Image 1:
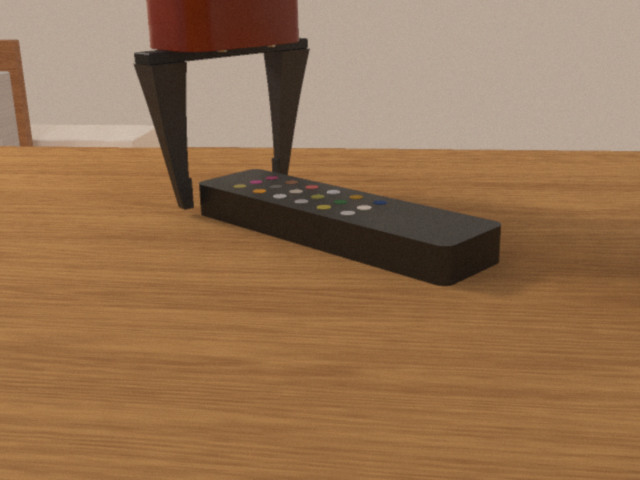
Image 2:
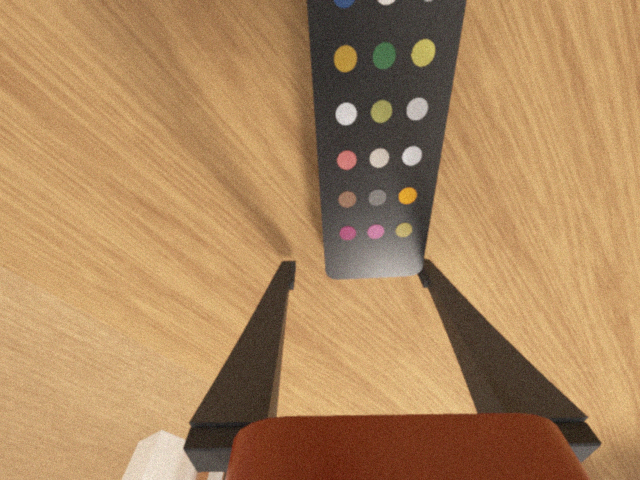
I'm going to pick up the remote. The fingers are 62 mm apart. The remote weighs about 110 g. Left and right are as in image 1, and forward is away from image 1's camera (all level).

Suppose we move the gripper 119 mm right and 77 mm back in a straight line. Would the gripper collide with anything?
Yes.
